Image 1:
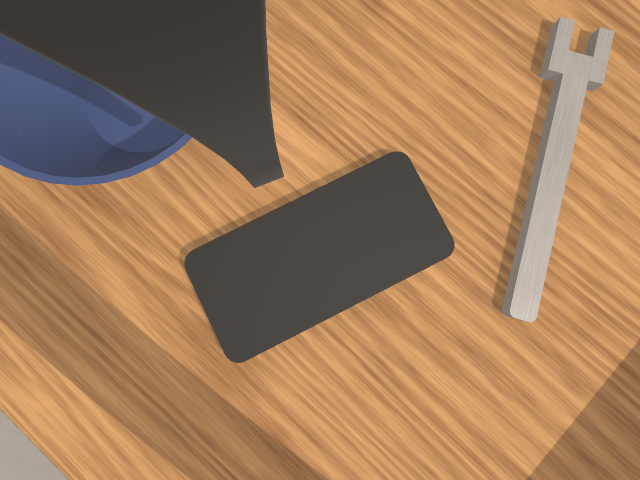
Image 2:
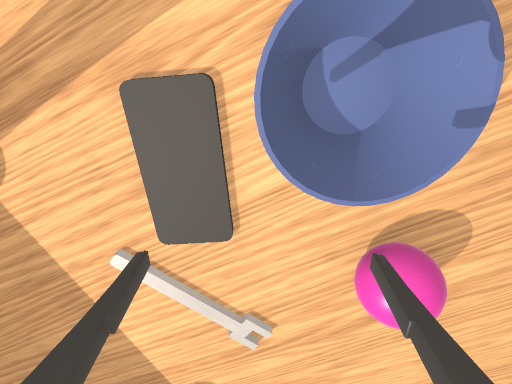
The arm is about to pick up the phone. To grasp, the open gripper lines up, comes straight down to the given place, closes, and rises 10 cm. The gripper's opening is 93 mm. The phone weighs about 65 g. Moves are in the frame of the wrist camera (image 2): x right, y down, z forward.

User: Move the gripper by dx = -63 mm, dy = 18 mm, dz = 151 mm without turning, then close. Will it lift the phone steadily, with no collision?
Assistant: No

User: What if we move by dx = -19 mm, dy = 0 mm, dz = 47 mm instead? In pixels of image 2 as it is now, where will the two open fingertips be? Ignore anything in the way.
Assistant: (145, 239) and (305, 241)

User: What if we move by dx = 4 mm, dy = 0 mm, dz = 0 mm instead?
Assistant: (159, 257) and (381, 260)

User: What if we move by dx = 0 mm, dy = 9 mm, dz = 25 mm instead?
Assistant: (167, 264) and (351, 266)

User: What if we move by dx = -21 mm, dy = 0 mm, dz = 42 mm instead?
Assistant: (138, 241) and (303, 242)
